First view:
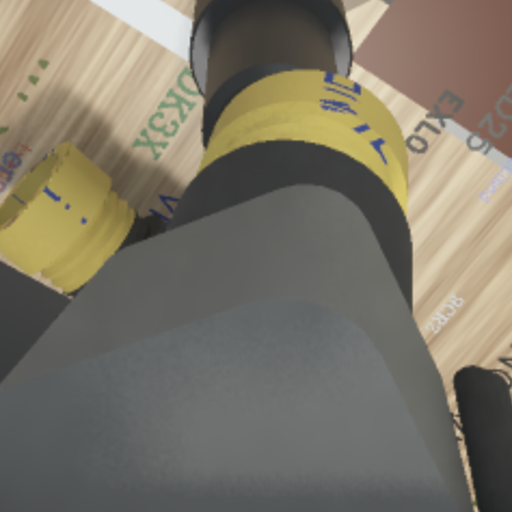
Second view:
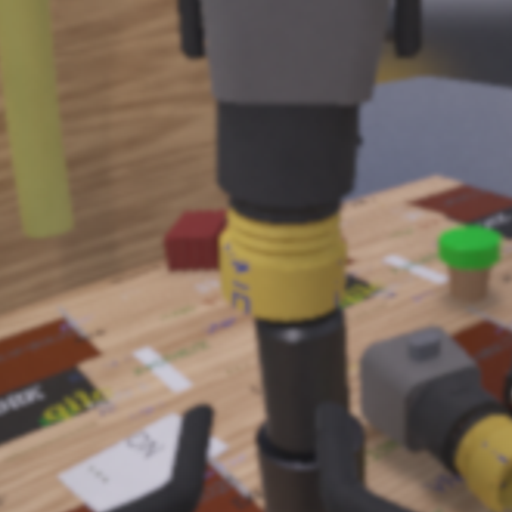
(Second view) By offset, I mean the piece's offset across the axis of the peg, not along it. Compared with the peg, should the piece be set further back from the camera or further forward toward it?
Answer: Further forward
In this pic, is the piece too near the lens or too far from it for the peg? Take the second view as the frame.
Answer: Too far
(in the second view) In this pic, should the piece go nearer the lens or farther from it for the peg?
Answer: Nearer
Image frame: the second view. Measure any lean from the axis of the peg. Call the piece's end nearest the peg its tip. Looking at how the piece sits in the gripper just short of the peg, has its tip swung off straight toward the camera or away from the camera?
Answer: Its tip has swung 3° away from the camera.
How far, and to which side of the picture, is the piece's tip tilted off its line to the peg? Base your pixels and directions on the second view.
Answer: 6° to the left
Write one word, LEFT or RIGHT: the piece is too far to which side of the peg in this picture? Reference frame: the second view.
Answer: LEFT
